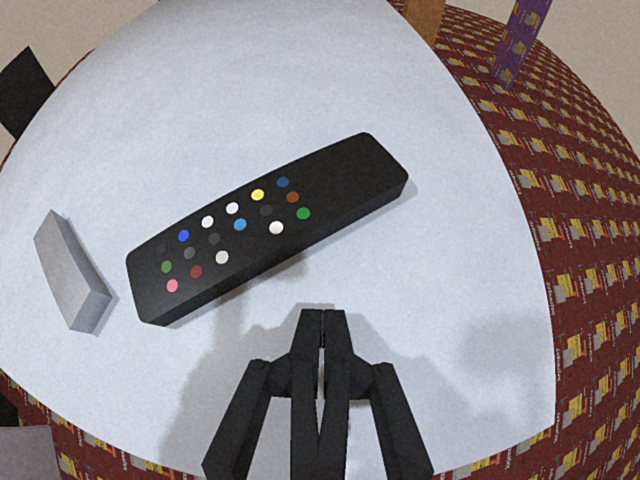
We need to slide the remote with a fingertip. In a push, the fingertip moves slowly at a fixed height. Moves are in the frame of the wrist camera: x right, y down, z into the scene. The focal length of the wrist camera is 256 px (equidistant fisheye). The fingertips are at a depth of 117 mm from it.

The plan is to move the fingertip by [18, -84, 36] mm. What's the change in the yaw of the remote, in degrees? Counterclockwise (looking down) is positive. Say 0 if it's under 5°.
20

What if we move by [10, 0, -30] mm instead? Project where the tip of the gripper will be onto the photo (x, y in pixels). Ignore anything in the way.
[350, 342]

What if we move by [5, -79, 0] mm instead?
[333, 153]

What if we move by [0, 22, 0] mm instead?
[322, 359]

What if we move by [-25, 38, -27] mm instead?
[265, 415]

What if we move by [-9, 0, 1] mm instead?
[302, 317]
